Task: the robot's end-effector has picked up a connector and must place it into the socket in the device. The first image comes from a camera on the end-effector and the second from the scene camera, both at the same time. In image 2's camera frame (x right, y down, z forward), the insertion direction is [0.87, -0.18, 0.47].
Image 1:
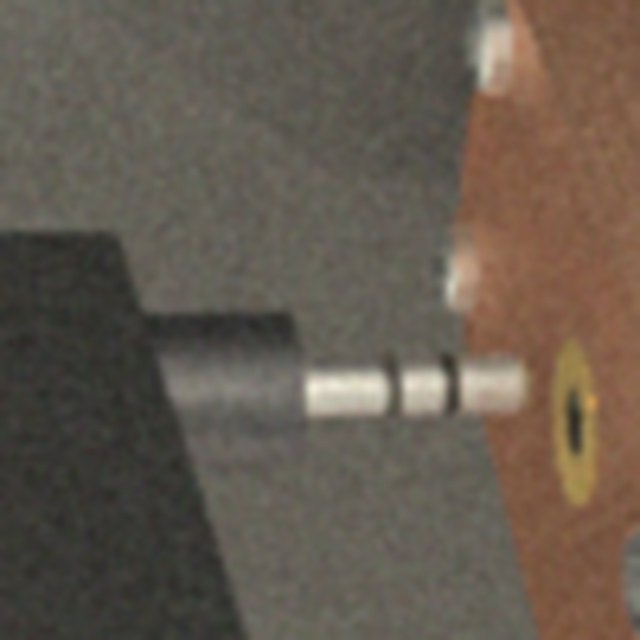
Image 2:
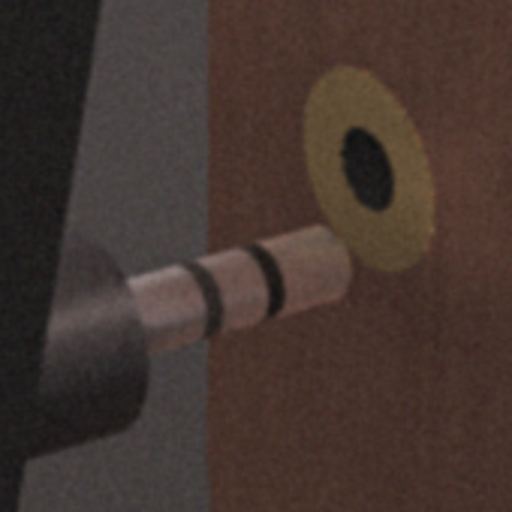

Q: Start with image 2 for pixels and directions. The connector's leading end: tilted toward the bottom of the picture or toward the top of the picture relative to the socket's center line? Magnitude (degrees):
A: 2° down

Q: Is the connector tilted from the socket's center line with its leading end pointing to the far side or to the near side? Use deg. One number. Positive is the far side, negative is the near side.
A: 1

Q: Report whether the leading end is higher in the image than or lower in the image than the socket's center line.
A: lower

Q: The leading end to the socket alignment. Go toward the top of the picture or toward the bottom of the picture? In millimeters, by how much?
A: 3.5 mm up

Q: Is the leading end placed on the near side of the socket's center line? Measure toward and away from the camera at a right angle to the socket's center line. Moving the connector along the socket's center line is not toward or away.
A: no

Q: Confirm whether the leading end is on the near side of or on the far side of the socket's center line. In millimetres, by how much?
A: 1.8 mm to the far side
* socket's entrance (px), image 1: [574, 422]
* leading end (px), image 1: [523, 382]
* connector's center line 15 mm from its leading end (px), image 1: [276, 388]
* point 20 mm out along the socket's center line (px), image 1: [236, 421]
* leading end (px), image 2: [334, 260]
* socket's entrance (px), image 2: [367, 169]
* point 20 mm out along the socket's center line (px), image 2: [12, 283]
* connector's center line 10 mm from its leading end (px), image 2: [160, 310]
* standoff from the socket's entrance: 2.2 mm
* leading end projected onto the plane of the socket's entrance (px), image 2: [372, 248]
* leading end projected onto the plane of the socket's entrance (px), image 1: [560, 382]
